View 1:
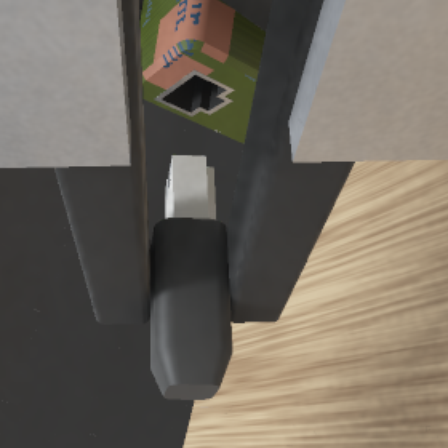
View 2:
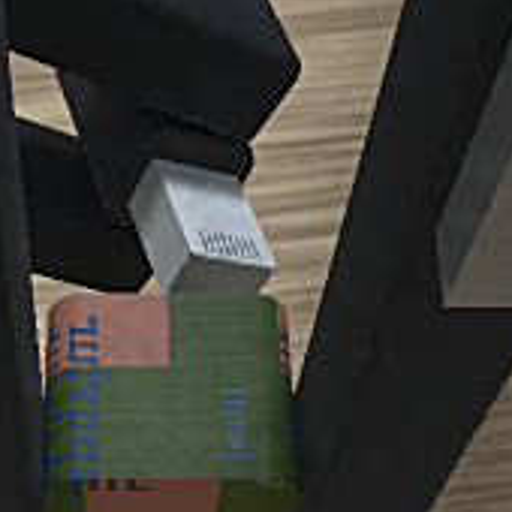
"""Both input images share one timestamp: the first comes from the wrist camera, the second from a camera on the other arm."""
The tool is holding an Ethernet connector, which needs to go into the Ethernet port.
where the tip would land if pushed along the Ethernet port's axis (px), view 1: [194, 110]
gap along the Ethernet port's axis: 13.3 mm
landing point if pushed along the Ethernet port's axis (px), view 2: [225, 379]
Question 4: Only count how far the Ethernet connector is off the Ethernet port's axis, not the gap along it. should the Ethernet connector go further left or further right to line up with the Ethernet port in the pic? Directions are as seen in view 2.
further left
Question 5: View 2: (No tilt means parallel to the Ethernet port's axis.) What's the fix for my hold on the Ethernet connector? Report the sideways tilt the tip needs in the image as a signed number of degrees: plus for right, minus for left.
-15°
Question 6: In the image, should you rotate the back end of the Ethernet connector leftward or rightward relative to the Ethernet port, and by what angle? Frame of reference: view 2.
Rightward, 15°
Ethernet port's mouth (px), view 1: [193, 94]
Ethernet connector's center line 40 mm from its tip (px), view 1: [189, 358]
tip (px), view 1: [184, 172]
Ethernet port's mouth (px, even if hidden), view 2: [181, 357]
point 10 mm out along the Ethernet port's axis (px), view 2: [178, 282]
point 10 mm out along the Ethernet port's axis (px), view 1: [185, 142]
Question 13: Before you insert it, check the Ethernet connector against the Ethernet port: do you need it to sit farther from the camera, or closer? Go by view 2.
Closer
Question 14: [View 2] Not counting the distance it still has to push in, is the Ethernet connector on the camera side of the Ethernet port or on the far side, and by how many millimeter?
On the far side, 4.2 mm.
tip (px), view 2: [221, 283]
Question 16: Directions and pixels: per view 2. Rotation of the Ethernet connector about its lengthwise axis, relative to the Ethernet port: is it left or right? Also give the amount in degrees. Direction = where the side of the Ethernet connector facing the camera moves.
right, 26°
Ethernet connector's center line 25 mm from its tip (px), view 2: [157, 131]
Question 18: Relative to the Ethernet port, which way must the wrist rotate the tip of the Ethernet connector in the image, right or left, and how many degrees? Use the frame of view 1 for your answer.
Right, 9 degrees
